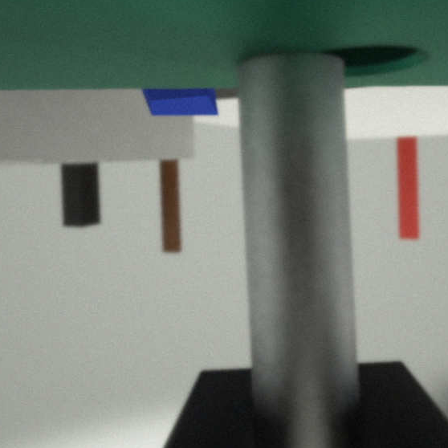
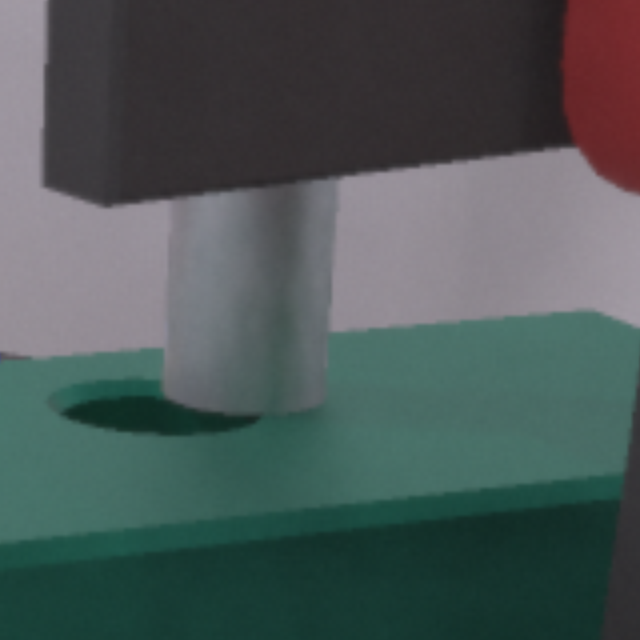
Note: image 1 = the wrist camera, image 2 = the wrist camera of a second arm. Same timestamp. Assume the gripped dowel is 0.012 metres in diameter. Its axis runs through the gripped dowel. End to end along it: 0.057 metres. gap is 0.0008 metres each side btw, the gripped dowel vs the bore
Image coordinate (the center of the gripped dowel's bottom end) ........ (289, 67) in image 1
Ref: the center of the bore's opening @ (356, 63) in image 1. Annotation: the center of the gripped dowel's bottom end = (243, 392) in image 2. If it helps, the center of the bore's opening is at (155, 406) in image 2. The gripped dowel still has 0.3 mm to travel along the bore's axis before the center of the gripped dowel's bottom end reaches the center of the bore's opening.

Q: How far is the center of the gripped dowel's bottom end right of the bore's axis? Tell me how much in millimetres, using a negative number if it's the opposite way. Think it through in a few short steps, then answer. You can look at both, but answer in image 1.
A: Leading end at (289, 67), bore at (356, 63)
Gap along the axis ≈ 0.3 mm
Pushed straight in, it lands at (289, 64)
Its miss has a component of 67.5 px left
Scale that way ≈ 8.83 px/mm
Offset = 67.5 / 8.83 = 7.6 mm
Answer: -7.6
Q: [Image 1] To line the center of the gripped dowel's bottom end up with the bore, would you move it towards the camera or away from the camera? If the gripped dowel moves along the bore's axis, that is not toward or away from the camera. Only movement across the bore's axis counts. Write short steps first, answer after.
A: Image 1: leading end at (289, 67), bore at (356, 63)
Image 2: leading end at (243, 392), bore at (155, 406)
Let g be the gap along the axis, d the offset away from image 1's camera, and s the offset to the right in image 1
s ≈ -7.6 mm
In image 1 it looks -0.2 mm out along the axis: 0.98 g + 0.21 d + 0.02 s = -0.2
In image 2 it looks 6.4 mm across the axis (right is positive): -0.71 d - 0.71 s = 6.4
Solving: g = 0.3 mm, d = -1.4 mm
Answer: away
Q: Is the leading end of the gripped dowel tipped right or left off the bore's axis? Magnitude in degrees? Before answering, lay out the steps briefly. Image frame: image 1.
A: Leading end at (289, 67)
30 mm back along its center line: (302, 329)
If it were straight, that would be at (297, 329)
The difference has a component of 5.1 px right
At about 8.74 px/mm, that's 5.1 / 8.74 = 0.6 mm
Its back end leans asin(0.6 / 30) = 1° that way, so its leading end points left
Answer: left, 1°
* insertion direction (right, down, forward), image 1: [-0.03, -1.00, -0.02]
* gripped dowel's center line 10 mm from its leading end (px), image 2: (250, 258)
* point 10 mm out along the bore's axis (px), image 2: (163, 269)
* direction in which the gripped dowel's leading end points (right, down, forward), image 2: [-0.03, 0.91, 0.41]
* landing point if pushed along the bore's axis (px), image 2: (243, 396)
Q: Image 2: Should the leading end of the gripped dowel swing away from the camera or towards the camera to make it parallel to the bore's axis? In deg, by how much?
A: towards, 1°
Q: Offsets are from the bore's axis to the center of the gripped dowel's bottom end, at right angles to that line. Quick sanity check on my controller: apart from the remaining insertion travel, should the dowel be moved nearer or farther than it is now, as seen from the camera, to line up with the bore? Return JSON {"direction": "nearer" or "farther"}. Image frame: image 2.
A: {"direction": "nearer"}
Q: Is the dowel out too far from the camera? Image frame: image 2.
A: Yes
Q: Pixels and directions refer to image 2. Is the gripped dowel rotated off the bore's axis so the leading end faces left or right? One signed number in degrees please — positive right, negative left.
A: 1
